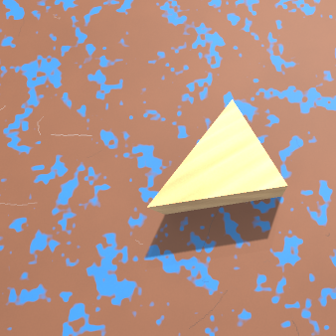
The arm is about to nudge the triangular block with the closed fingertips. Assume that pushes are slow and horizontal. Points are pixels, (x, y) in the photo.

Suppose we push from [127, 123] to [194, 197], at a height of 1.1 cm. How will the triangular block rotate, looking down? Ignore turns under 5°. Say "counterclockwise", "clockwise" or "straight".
counterclockwise
